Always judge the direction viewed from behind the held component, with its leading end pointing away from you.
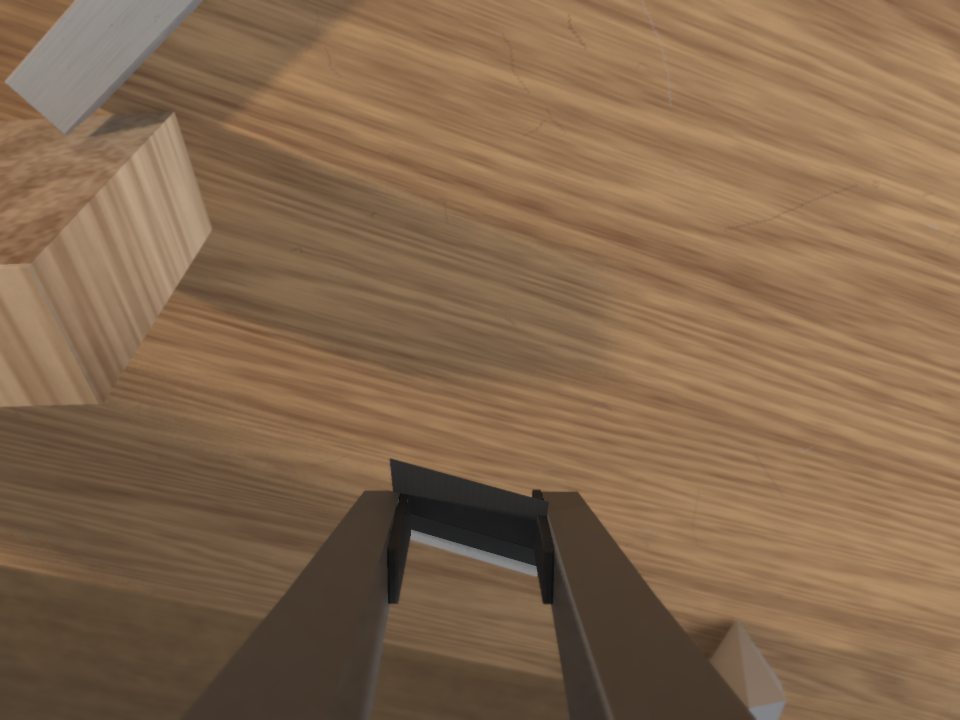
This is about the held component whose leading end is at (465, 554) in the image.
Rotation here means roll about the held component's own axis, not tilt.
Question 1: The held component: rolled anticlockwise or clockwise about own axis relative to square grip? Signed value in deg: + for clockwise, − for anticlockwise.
17
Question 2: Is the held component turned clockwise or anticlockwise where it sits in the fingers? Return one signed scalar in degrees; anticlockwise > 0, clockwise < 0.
-17
